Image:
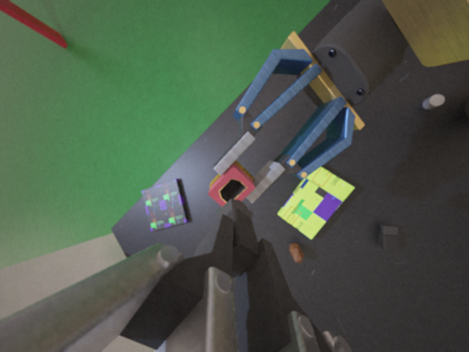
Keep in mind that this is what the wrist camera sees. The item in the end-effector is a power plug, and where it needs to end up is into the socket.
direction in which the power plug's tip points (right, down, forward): [-0.08, -0.39, 0.92]

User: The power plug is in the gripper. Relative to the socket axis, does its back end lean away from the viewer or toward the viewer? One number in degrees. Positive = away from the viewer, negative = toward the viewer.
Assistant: 6.2

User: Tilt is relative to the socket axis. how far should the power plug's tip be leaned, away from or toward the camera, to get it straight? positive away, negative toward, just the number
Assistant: +6.2°

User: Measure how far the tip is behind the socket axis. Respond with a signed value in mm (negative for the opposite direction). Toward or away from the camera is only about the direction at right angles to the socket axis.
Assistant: 6.1

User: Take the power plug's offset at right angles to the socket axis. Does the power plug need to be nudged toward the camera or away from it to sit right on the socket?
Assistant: Toward it

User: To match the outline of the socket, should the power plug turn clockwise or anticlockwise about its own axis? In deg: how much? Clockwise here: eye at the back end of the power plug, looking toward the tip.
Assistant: 0.2 deg anticlockwise
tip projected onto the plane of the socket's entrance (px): (231, 197)
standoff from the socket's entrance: 19.9 mm
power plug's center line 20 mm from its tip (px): (232, 231)
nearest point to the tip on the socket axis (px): (230, 202)
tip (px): (230, 210)
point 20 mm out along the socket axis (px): (230, 202)
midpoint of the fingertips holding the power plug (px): (234, 245)
